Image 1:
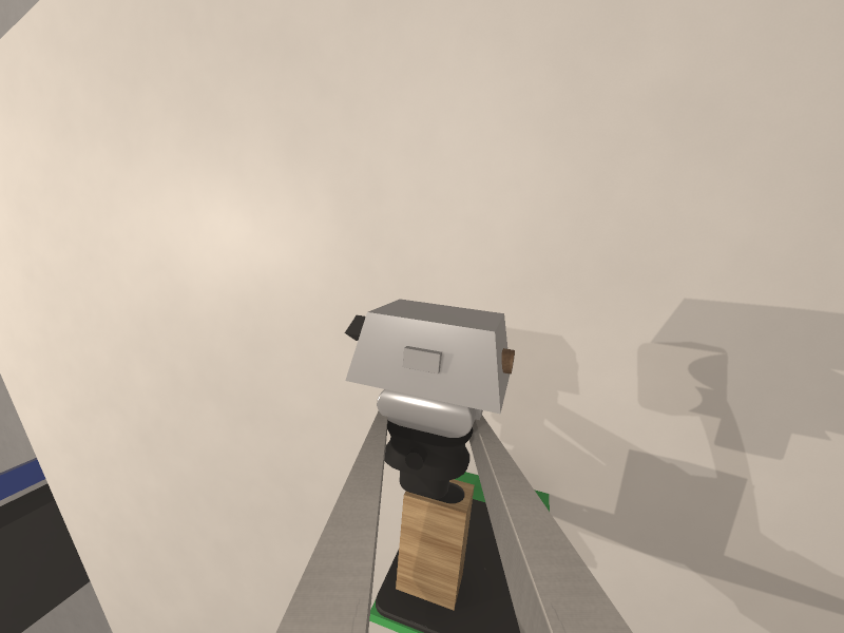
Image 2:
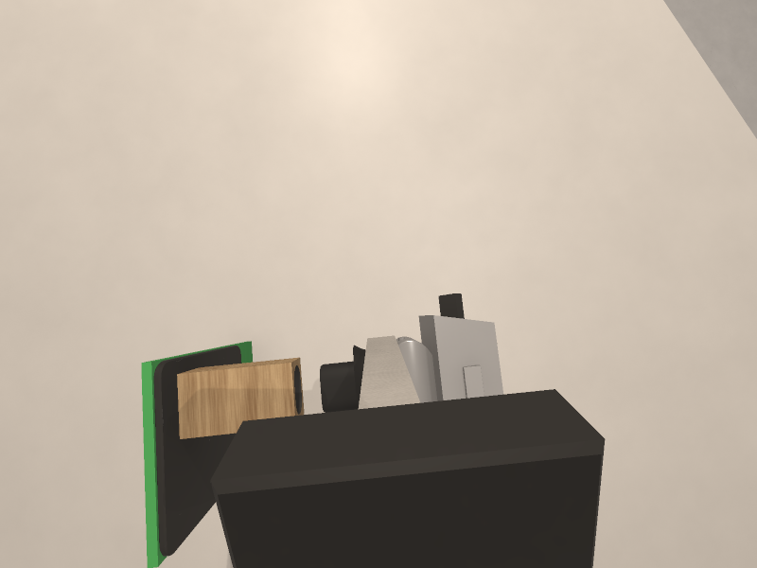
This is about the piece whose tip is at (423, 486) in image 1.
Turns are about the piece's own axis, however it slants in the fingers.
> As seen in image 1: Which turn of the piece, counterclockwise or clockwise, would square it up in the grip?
Counterclockwise
